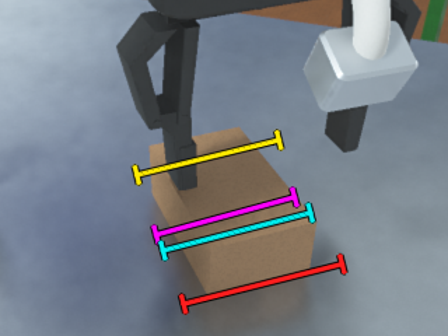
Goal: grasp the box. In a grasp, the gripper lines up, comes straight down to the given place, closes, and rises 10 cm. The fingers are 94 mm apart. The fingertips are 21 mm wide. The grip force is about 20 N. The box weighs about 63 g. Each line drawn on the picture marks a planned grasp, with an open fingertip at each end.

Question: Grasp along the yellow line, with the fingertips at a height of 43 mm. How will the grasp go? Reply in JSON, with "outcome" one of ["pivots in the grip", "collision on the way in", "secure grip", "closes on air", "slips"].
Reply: {"outcome": "closes on air"}
